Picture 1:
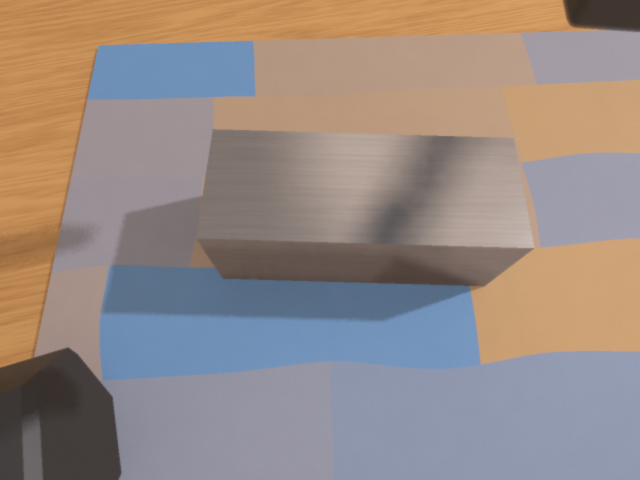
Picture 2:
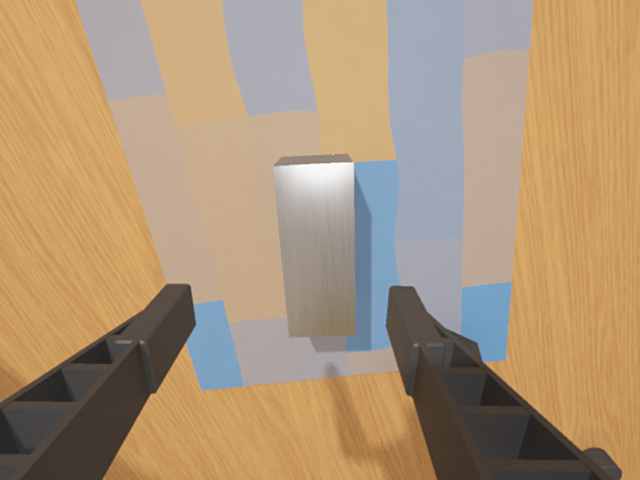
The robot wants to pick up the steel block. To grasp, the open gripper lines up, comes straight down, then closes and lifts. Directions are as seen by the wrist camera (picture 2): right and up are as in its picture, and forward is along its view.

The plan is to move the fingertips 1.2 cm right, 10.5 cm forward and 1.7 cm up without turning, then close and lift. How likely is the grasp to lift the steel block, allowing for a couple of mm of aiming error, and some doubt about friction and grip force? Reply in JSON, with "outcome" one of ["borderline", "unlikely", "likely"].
{"outcome": "borderline"}

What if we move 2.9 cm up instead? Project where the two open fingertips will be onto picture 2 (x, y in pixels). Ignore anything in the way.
[194, 221] and [386, 223]

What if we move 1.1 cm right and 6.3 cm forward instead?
[258, 282] and [384, 283]

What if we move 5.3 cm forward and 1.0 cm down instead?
[233, 305] and [366, 306]

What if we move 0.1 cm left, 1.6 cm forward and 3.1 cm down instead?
[206, 376] and [376, 377]
